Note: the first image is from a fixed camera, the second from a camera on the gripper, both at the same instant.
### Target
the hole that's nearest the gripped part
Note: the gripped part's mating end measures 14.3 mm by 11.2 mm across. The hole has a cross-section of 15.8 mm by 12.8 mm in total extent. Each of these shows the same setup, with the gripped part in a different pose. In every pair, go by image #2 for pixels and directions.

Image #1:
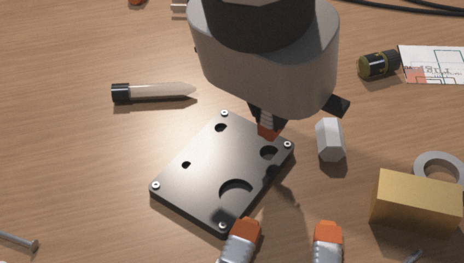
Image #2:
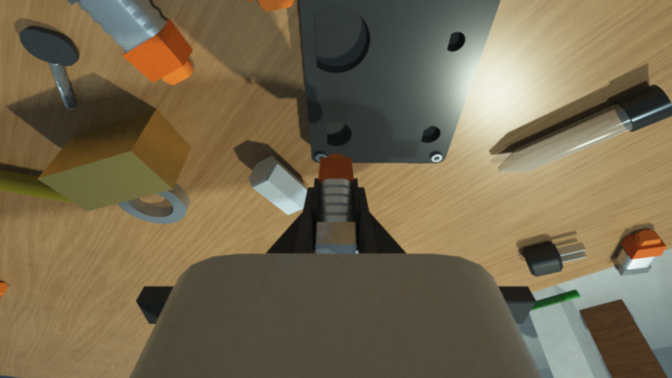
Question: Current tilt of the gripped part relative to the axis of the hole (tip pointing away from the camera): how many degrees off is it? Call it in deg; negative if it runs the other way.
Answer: 0
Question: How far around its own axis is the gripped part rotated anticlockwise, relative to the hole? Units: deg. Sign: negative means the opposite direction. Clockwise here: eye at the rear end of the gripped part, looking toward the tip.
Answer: 0
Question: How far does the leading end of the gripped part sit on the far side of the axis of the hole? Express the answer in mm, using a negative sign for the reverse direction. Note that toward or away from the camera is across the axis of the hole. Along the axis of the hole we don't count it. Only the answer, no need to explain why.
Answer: 0
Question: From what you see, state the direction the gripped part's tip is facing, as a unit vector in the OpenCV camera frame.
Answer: [0.00, -0.75, 0.66]

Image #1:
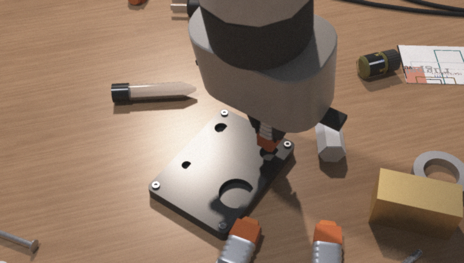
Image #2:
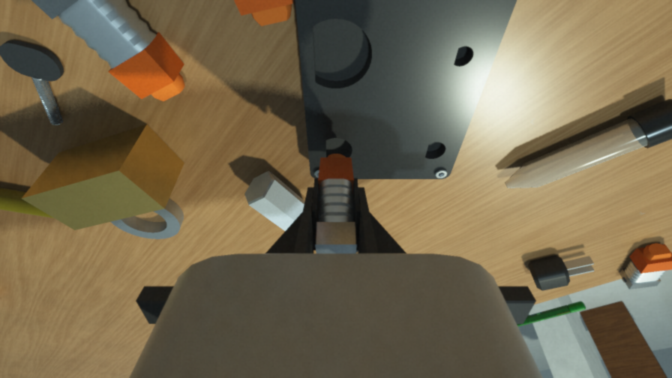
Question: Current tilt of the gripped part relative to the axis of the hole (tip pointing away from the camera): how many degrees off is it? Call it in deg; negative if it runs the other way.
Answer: 0
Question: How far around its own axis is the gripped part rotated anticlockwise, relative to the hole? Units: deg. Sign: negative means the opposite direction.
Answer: 0
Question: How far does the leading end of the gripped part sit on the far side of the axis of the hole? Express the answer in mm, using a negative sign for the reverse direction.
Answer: 0
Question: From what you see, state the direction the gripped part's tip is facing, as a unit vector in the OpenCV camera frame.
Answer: [0.00, -0.75, 0.66]

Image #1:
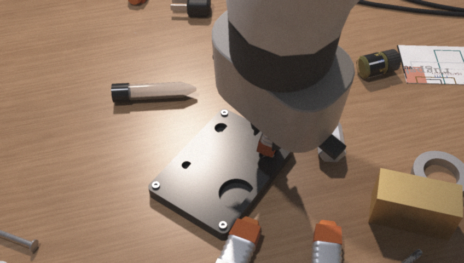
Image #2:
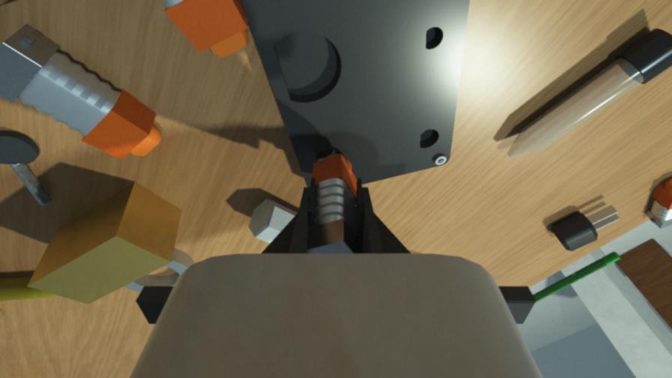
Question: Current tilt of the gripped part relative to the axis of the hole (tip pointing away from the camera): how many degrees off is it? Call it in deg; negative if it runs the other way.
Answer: 0
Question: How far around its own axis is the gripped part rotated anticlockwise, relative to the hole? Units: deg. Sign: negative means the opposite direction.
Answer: 15
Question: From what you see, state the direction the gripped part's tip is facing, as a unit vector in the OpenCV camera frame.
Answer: [0.00, -0.75, 0.66]
